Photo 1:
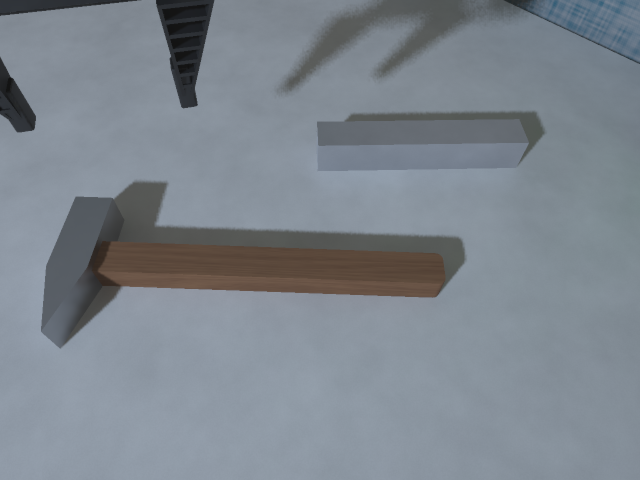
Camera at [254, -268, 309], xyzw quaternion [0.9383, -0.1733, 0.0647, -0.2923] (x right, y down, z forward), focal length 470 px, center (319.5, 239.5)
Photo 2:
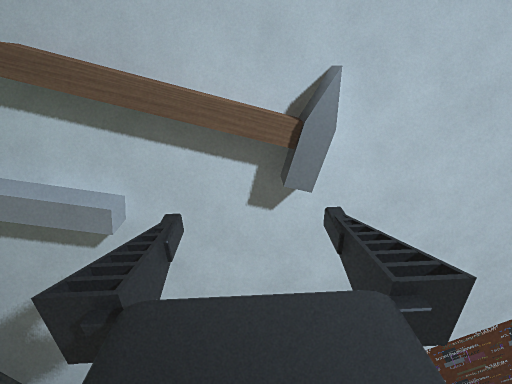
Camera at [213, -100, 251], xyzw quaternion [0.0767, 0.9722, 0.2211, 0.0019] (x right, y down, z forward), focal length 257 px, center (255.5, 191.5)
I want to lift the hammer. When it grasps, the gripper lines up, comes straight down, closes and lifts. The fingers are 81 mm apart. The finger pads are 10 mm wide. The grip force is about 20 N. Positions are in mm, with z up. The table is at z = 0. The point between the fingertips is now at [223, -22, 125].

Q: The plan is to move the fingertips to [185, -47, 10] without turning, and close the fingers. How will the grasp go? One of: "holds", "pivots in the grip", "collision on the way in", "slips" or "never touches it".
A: collision on the way in
